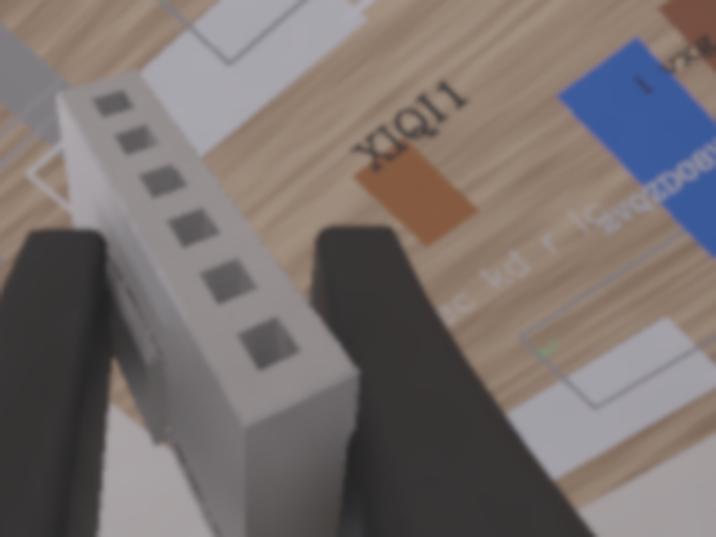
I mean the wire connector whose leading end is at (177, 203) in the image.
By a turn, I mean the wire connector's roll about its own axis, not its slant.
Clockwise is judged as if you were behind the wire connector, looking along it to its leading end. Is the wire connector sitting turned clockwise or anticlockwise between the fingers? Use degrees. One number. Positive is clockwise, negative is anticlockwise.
26
